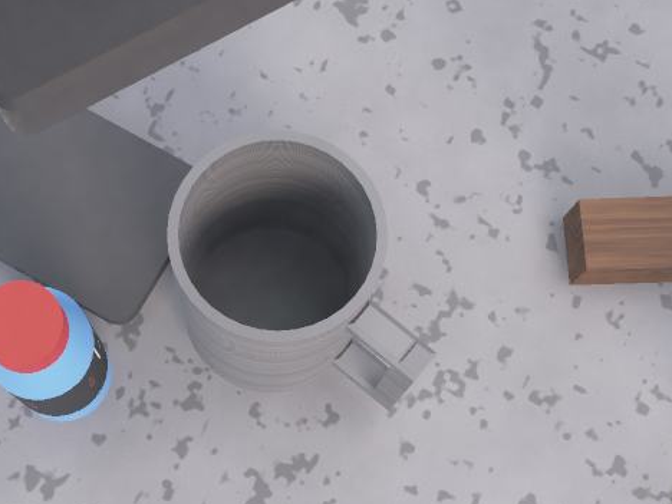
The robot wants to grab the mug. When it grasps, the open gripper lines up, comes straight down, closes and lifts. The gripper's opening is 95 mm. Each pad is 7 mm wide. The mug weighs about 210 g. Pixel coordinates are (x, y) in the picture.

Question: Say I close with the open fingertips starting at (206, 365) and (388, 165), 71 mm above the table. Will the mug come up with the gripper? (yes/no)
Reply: yes
